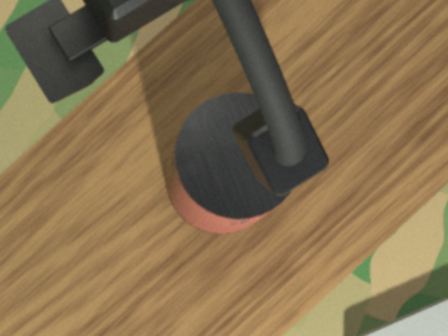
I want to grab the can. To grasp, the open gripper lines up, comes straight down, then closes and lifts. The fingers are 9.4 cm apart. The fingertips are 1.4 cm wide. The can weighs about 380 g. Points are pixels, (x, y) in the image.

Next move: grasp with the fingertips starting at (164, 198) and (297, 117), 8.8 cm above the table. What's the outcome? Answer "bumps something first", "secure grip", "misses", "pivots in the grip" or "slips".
secure grip
